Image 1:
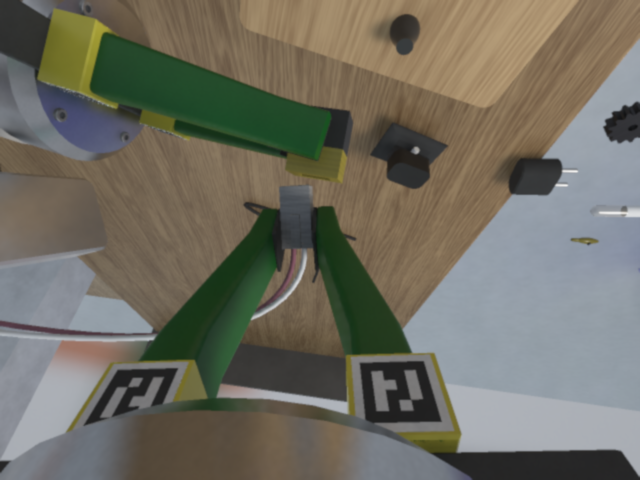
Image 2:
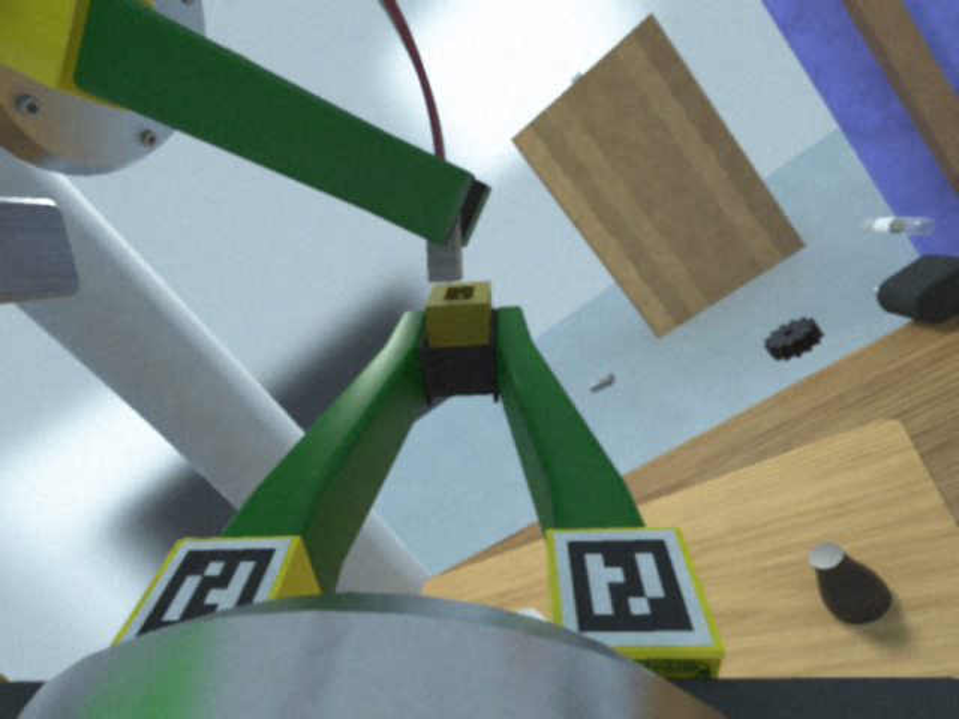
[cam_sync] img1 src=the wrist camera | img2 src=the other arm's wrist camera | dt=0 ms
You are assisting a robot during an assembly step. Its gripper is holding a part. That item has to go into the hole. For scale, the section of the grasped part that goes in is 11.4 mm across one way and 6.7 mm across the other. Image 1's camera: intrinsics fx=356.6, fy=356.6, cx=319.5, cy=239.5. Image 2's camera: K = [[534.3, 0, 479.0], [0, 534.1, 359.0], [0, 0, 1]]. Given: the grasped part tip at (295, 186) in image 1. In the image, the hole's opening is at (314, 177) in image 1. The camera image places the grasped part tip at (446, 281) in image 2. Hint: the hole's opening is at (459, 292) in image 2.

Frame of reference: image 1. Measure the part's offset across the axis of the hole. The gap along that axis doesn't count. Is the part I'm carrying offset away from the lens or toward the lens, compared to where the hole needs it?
It's offset toward the lens.

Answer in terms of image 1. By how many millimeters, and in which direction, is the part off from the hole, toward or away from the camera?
0.8 mm toward the camera

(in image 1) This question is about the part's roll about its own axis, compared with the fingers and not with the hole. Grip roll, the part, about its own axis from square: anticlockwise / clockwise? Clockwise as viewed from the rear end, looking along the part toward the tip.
Anticlockwise

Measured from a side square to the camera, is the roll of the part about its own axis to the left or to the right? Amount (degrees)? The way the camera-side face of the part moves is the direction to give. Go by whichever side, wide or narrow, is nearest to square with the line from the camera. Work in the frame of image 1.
Left, 13 degrees

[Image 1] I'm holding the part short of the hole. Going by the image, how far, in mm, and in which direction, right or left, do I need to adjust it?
6.4 mm, right

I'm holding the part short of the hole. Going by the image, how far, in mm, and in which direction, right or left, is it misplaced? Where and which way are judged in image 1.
6.4 mm, left
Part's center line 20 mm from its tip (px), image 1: (298, 238)
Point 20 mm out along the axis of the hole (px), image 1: (305, 228)
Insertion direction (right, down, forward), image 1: [0.18, -0.98, -0.07]
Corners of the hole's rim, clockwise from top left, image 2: (447, 287), (474, 285), (472, 298), (442, 300)
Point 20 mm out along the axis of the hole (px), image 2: (452, 210)
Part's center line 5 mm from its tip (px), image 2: (445, 259)
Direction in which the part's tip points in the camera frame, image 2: [0.03, 0.98, 0.18]
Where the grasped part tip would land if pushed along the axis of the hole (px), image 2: (448, 300)
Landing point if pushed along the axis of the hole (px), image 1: (298, 173)
